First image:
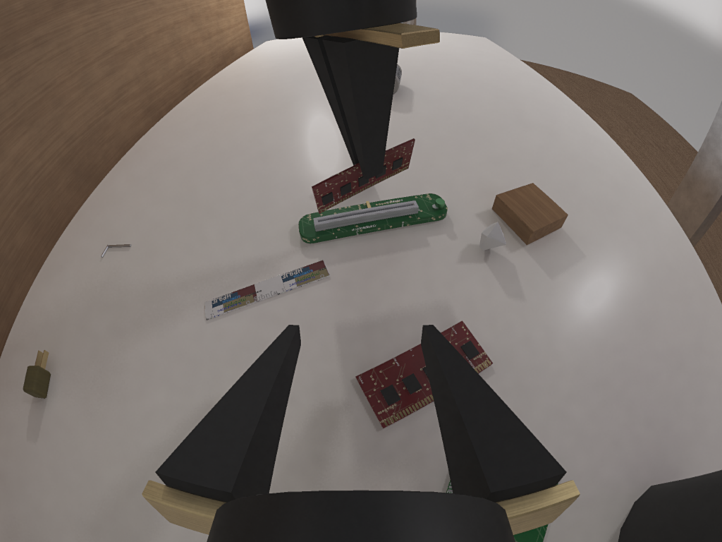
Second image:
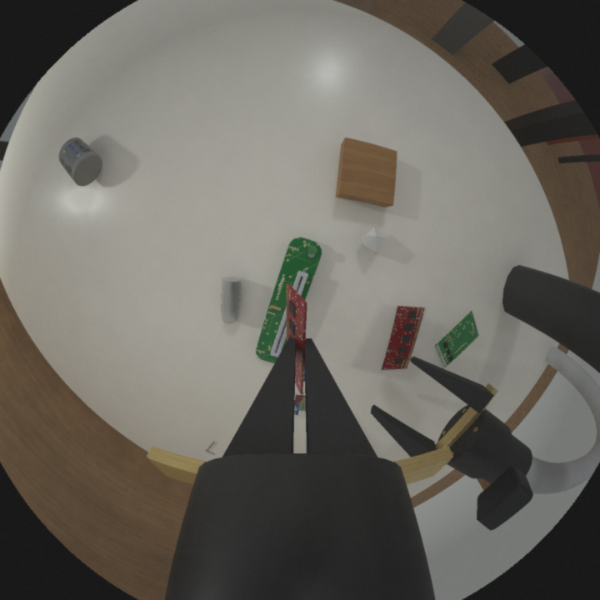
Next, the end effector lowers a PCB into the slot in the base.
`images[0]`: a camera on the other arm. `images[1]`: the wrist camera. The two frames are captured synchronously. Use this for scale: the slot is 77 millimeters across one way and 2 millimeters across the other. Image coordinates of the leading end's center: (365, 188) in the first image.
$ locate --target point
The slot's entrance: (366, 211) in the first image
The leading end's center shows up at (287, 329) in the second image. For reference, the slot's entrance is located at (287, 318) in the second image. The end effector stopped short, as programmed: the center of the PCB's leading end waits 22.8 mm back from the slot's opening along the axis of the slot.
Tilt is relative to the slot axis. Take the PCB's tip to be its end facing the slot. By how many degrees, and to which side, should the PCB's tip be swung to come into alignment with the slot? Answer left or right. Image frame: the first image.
2.5 degrees, right
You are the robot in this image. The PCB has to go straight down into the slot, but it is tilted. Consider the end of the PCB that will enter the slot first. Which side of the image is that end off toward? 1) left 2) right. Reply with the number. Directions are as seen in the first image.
1
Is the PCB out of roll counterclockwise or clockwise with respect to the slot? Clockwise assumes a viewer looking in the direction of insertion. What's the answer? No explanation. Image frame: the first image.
counterclockwise
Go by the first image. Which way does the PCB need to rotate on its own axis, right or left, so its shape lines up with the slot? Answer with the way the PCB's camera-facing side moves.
left
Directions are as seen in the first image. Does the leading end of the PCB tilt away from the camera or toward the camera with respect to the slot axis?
away
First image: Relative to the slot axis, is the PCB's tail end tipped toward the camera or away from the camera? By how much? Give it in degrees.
toward, 20.7°
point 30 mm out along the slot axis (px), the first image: (364, 180)
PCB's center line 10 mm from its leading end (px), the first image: (365, 181)
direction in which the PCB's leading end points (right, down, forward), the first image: [0.00, 0.28, 0.96]
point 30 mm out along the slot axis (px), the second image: (286, 333)
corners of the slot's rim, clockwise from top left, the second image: (300, 278), (302, 278), (276, 353), (274, 352)
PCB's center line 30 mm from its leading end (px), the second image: (301, 352)
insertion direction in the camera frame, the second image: [-0.03, -0.30, 0.95]
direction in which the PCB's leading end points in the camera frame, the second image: [-0.35, -0.40, 0.84]
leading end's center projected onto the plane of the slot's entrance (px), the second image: (287, 318)
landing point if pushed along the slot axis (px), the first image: (366, 211)
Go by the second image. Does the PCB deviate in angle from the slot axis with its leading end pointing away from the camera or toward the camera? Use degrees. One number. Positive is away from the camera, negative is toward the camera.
-6.4
